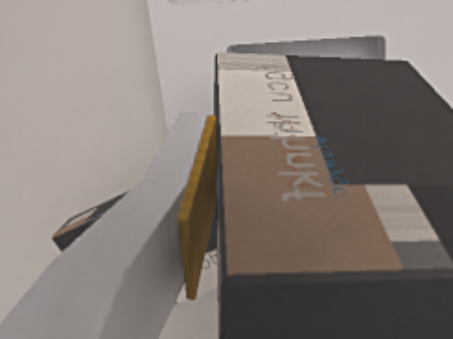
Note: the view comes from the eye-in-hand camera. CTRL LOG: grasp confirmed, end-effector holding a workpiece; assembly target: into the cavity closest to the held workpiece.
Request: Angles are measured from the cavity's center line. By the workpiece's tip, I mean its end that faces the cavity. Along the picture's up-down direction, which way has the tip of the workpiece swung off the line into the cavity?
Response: Upward
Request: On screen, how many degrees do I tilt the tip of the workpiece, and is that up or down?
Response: 14°, down
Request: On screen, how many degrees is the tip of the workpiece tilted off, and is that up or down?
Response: 14°, up
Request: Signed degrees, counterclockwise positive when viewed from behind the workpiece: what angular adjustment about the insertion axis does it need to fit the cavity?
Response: +8
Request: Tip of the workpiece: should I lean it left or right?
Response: Right.
